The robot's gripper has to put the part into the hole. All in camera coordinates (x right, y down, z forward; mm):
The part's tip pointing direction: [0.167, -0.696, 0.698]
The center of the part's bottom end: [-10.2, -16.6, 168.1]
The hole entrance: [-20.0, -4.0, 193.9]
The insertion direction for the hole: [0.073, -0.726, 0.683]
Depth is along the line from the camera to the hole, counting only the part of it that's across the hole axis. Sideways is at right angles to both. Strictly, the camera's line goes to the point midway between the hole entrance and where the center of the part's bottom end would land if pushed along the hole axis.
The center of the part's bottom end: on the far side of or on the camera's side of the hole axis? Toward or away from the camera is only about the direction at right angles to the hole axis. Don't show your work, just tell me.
camera's side
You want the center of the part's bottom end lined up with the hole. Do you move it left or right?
left
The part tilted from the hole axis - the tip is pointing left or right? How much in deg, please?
6 degrees right
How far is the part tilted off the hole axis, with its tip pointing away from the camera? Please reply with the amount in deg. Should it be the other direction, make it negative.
+1
